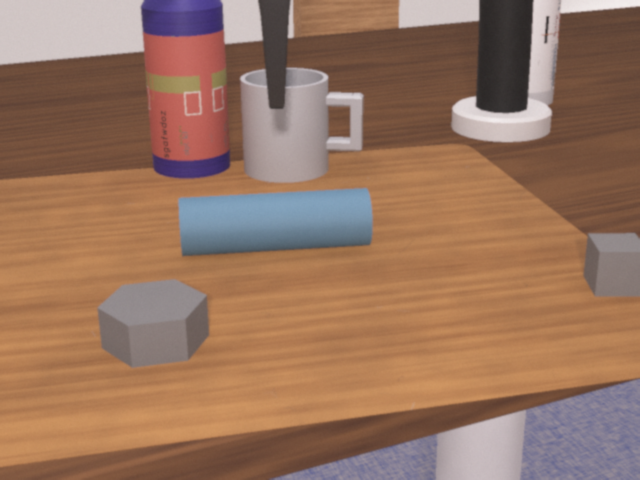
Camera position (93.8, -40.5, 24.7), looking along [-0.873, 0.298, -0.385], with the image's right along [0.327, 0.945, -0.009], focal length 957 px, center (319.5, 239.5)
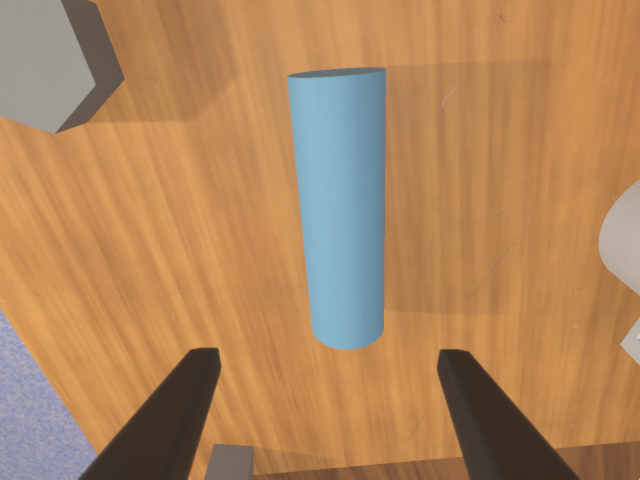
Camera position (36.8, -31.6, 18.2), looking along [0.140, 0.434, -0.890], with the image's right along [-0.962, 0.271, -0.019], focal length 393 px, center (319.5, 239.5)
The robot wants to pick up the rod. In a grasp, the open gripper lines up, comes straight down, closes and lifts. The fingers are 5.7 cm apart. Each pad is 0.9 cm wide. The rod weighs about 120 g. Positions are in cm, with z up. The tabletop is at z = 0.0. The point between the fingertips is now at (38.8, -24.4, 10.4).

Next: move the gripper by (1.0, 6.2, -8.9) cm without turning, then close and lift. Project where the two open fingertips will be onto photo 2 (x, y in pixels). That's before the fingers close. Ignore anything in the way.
(287, 326) and (394, 327)

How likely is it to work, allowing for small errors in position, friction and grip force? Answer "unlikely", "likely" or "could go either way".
unlikely
